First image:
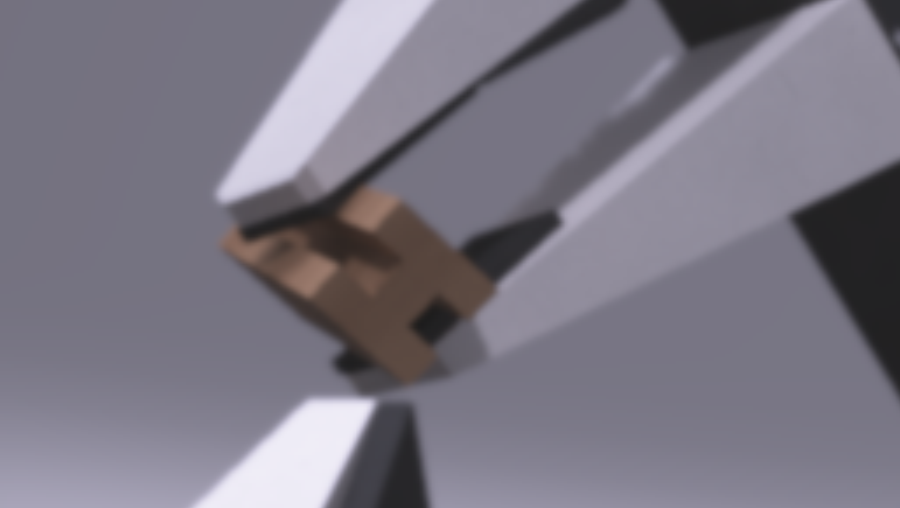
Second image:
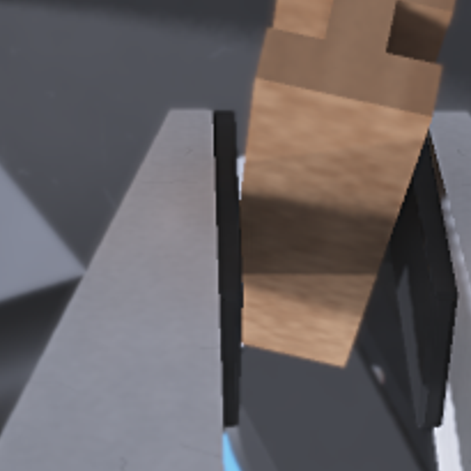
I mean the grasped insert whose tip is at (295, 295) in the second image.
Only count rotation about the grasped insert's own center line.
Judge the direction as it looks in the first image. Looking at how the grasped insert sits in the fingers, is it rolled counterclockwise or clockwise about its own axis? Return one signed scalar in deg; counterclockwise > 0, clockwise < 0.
13
